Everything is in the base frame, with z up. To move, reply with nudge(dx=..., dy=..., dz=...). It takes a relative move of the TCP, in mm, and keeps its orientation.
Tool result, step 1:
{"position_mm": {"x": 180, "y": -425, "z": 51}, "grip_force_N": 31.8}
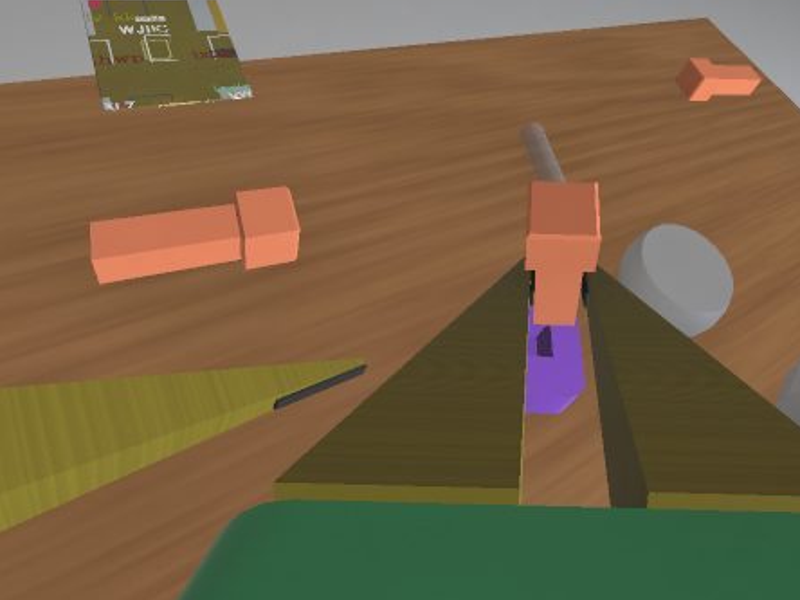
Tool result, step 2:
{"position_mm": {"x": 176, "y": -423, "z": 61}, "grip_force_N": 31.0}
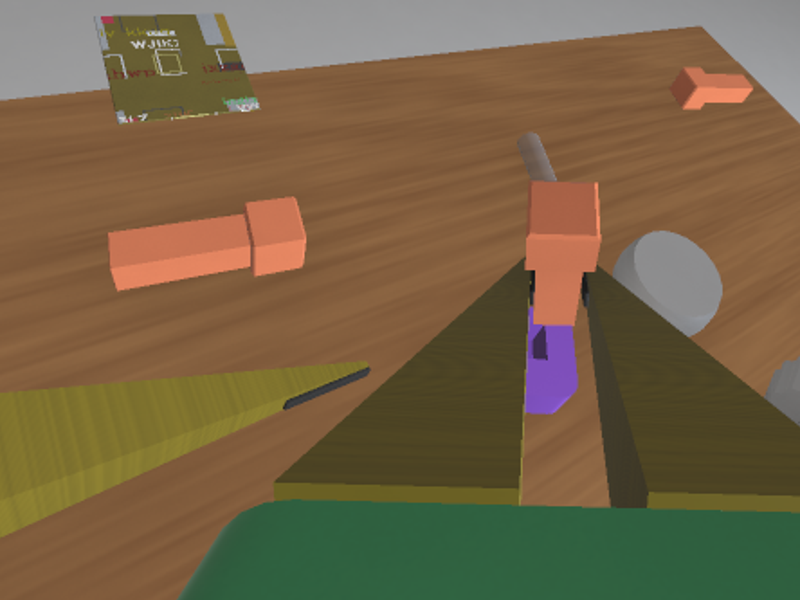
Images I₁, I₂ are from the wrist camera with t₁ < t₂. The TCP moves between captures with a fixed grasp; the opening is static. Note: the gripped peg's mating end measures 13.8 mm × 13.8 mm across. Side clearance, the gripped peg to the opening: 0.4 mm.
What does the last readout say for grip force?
31.0 N
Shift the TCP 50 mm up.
nudge(dx=0, dy=0, dz=50)
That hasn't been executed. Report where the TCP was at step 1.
{"x": 180, "y": -425, "z": 51}
